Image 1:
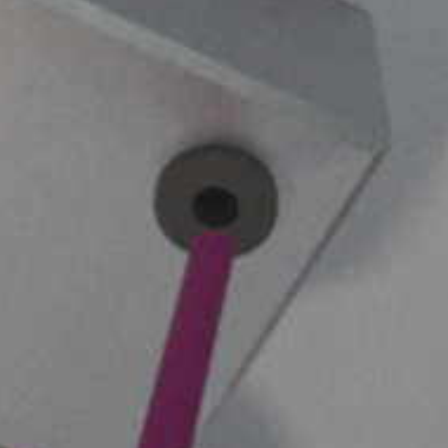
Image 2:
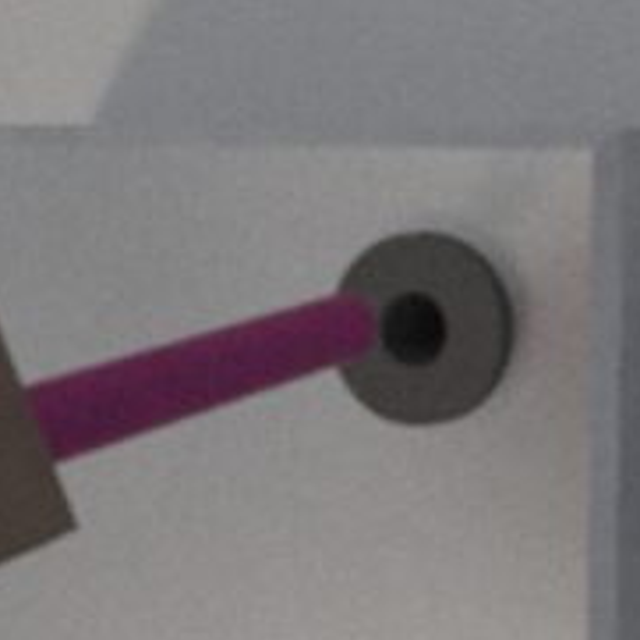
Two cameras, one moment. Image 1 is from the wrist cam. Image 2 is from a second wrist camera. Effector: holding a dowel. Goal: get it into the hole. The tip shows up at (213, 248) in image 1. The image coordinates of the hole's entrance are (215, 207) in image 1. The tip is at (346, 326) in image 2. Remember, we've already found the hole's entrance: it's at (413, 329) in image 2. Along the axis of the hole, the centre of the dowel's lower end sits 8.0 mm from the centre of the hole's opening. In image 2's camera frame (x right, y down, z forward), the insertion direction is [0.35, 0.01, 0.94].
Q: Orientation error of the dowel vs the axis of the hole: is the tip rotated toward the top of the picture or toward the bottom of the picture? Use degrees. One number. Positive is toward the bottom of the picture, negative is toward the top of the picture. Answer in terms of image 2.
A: -6.1

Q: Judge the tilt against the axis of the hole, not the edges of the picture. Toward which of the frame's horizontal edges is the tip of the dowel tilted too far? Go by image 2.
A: Toward the top edge

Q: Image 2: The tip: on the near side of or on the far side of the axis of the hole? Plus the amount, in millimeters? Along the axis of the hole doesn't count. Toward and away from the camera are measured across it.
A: 0 mm

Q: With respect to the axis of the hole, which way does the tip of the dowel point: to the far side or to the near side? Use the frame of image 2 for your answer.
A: near side

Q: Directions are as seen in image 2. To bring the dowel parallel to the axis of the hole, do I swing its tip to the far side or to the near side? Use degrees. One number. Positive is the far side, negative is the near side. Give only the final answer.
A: 5.4

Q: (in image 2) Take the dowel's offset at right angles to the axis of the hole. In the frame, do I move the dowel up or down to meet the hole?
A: down

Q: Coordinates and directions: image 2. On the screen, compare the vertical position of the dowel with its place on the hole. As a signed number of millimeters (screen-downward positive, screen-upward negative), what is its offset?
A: -1 mm
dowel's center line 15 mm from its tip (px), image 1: (185, 361)
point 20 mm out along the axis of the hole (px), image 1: (208, 337)
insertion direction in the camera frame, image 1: [0.11, -0.37, 0.92]
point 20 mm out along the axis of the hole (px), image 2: (242, 353)
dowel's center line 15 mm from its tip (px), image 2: (189, 377)
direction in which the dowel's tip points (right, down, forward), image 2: [0.42, -0.11, 0.90]
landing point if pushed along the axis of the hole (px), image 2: (409, 318)
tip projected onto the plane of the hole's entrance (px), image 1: (216, 201)

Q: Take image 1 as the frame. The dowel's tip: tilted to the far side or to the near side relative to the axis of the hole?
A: near side

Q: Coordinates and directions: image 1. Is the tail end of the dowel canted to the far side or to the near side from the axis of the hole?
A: far side

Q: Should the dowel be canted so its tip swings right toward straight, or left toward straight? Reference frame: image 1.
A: Left
